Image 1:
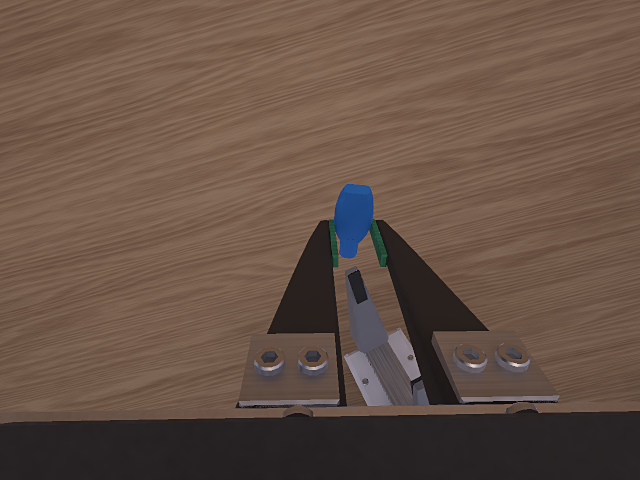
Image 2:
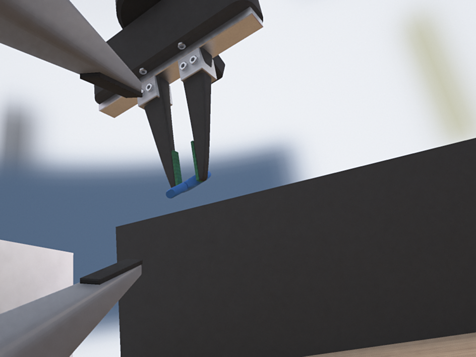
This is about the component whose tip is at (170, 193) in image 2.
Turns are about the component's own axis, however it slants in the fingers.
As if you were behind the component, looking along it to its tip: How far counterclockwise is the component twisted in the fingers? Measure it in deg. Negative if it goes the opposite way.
-7

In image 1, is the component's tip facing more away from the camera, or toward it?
away

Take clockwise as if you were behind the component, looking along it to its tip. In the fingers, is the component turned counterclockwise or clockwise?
clockwise
